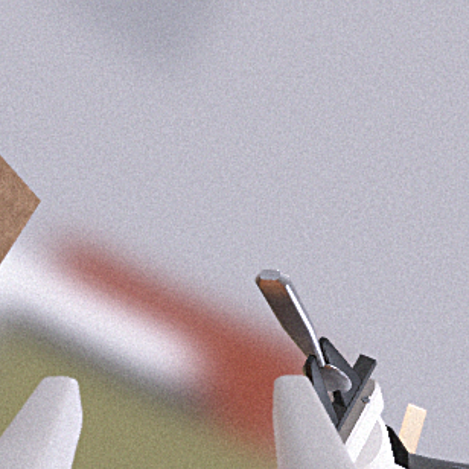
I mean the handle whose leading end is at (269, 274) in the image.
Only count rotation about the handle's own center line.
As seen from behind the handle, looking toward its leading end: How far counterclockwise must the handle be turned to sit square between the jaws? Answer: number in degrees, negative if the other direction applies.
16
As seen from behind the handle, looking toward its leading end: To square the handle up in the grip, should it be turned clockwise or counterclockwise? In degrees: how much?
Counterclockwise, 16°
